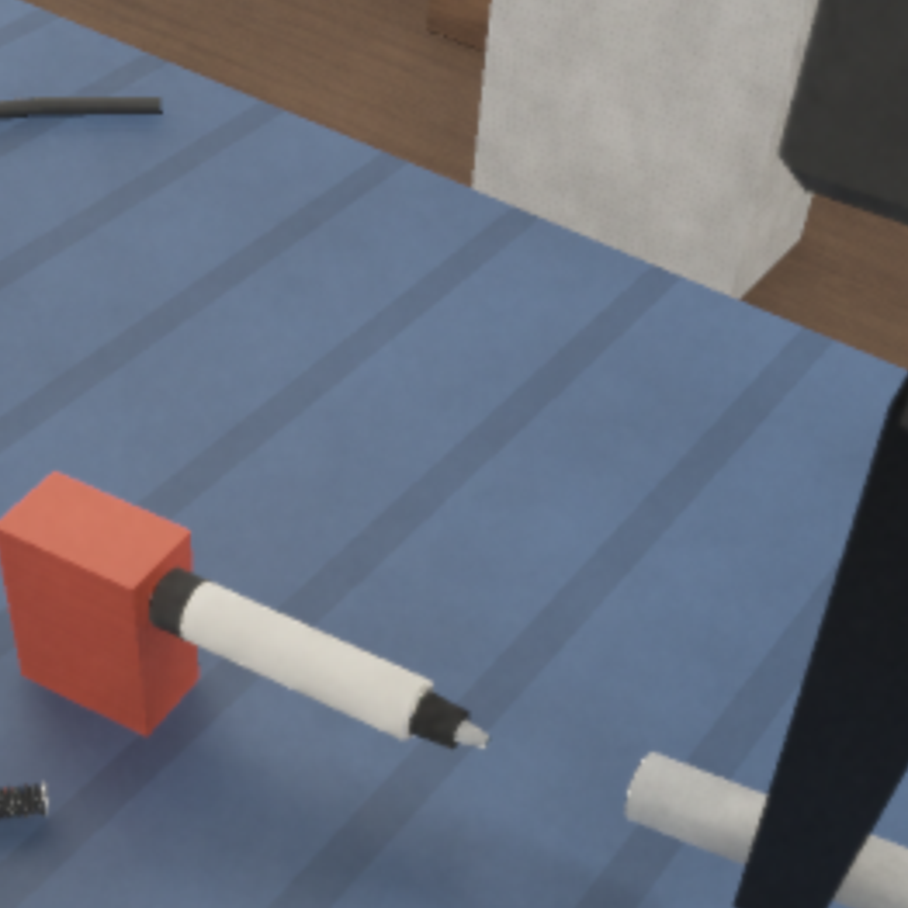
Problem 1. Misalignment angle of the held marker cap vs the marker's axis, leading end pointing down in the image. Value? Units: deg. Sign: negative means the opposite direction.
3

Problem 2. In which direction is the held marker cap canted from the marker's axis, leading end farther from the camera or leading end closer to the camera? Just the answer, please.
farther

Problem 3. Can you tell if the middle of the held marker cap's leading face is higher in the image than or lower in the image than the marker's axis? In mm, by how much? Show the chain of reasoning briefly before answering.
Leading end at (639,785), marker at (487,742)
Gap along the axis ≈ 25.0 mm
Pushed straight on, it lands at (497,721)
Its miss has a component of 23.8 px up in the image
Scale that way ≈ 6.23 px/mm
Offset = 23.8 / 6.23 = 3.8 mm
Answer: higher, 3.8 mm

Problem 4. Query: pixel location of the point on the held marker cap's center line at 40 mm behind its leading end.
(889,882)

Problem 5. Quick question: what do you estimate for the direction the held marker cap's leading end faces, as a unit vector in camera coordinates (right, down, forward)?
[-0.84, -0.34, 0.41]

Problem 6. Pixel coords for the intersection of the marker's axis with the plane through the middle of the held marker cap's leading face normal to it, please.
(629,807)

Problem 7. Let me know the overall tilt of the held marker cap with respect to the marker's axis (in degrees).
9°
